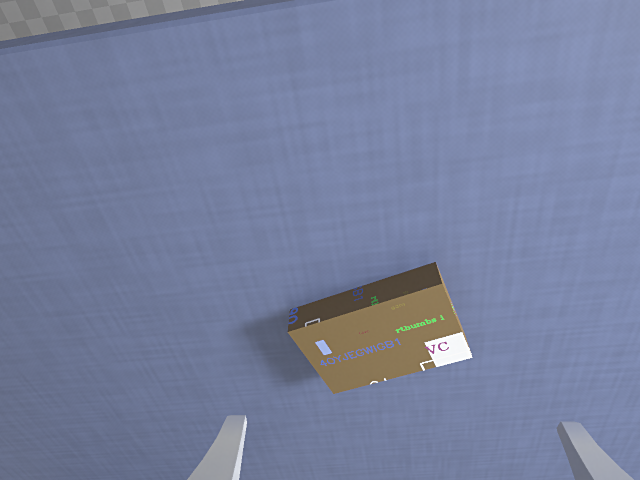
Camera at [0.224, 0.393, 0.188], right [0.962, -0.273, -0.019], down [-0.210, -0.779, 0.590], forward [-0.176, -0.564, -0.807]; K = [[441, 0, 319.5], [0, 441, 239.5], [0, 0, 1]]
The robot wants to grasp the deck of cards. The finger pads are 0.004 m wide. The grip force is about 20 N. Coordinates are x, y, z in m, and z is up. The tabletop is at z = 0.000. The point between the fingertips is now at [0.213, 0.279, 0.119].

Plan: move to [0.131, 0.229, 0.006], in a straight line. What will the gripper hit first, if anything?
The deck of cards

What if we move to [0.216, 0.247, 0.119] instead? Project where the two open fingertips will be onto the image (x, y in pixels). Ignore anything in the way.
[290, 472] and [563, 478]

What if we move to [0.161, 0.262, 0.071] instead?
[159, 350] and [371, 354]
